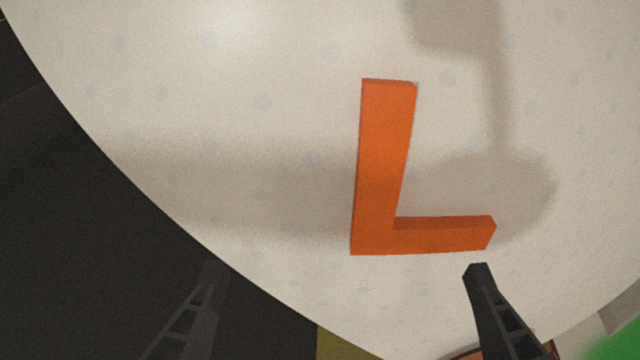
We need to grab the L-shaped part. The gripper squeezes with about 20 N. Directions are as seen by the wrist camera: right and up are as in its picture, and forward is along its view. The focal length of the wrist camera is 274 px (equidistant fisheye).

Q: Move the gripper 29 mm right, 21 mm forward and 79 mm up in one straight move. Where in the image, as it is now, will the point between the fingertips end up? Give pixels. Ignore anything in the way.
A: (405, 92)

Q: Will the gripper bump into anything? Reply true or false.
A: true
